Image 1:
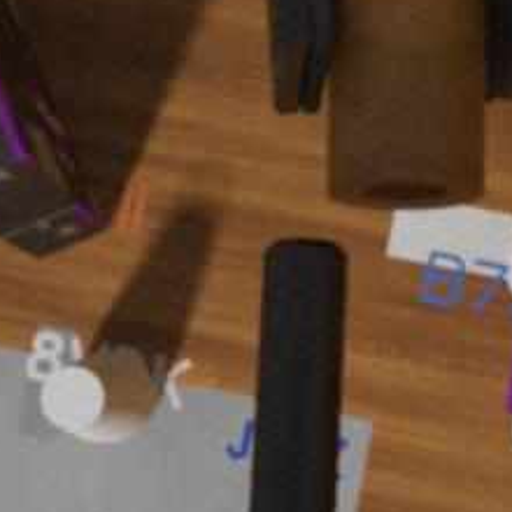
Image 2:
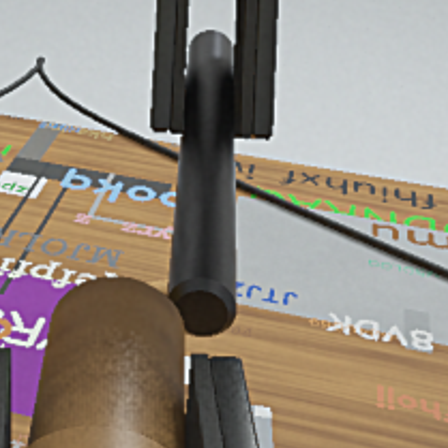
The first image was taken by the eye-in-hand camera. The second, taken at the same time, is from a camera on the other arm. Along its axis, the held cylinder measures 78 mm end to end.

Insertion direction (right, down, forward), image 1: [0.02, -0.99, 0.13]
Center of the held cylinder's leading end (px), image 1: [306, 243]
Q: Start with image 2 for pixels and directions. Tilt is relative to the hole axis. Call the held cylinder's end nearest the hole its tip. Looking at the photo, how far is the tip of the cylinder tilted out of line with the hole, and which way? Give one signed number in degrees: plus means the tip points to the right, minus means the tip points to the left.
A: -2°
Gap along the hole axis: 5.0 mm
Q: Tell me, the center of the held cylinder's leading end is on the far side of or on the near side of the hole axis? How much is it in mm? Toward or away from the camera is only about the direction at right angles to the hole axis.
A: Far side, 0.3 mm
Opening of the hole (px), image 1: [405, 194]
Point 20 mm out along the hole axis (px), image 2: [126, 234]
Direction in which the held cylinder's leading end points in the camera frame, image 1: [0.06, -0.99, 0.13]
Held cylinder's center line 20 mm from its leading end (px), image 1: [295, 452]
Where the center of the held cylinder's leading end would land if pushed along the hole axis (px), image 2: [201, 341]
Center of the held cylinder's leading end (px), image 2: [201, 313]
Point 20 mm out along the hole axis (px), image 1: [404, 401]
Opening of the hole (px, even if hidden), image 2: [116, 333]
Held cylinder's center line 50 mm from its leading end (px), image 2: [208, 118]
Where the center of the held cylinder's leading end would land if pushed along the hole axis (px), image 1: [307, 192]
